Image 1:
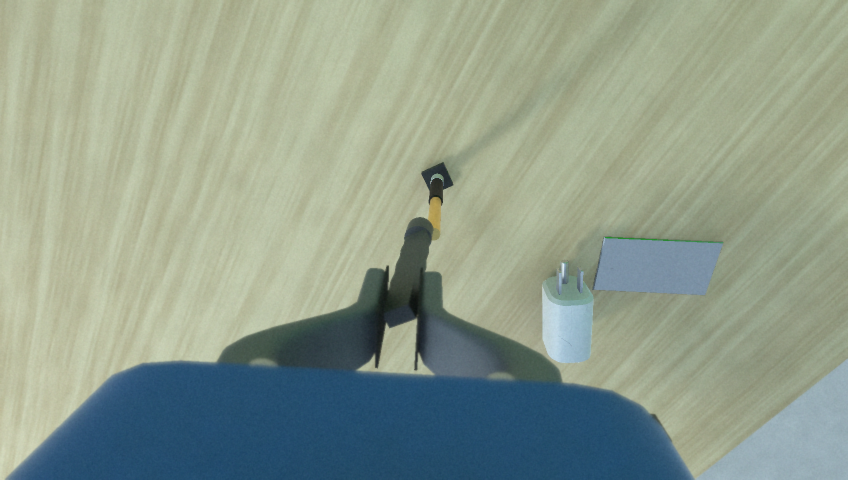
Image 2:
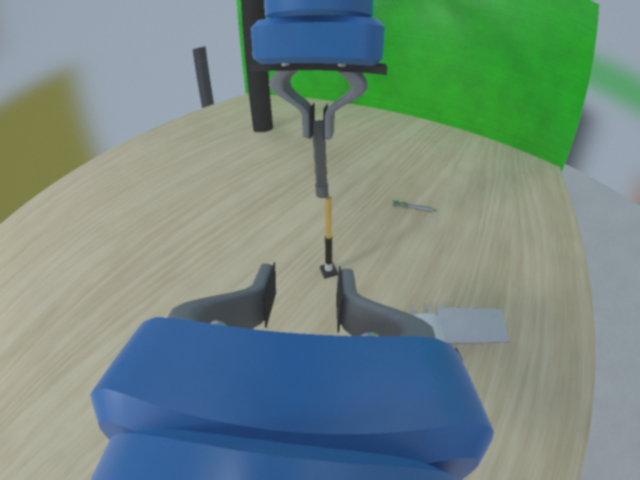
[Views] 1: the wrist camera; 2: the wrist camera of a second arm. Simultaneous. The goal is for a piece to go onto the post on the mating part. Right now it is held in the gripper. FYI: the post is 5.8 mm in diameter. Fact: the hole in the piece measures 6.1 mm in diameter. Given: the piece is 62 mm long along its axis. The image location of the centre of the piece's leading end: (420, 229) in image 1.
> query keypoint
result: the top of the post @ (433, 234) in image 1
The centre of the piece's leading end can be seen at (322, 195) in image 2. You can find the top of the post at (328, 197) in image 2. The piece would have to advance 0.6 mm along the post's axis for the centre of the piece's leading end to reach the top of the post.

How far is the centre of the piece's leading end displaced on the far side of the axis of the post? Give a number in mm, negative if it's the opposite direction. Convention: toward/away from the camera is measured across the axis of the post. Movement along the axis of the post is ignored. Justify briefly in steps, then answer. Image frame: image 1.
Image 1: leading end at (420, 229), post at (433, 234)
Image 2: leading end at (322, 195), post at (328, 197)
Let g be the gap along the axis, d the offset away from image 1's camera, and s the offset to the right in image 1
s ≈ -5.5 mm
In image 1 it looks -1.6 mm out along the axis: 0.39 g + 0.92 d + 0.04 s = -1.6
In image 2 it looks 2.0 mm out along the axis: 0.84 g - 0.53 d - 0.11 s = 2.0
Solving: g = 0.6 mm, d = -1.7 mm
Answer: -1.7

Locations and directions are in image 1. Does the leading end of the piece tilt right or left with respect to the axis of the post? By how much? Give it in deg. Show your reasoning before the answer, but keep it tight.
Leading end at (420, 229)
50 mm back along its center line: (404, 292)
If it were straight, that would be at (410, 293)
The difference has a component of 5.7 px left
At about 3.42 px/mm, that's 5.7 / 3.42 = 1.7 mm
Its back end leans asin(1.7 / 50) = 2° that way, so its leading end points right
Answer: Right, 2°
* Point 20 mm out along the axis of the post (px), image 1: (431, 255)
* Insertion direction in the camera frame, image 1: [0.05, -0.38, 0.92]
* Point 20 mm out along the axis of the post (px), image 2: (328, 175)
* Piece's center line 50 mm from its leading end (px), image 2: (318, 137)
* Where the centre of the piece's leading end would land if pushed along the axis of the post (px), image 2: (322, 195)
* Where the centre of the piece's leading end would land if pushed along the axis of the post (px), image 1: (420, 228)
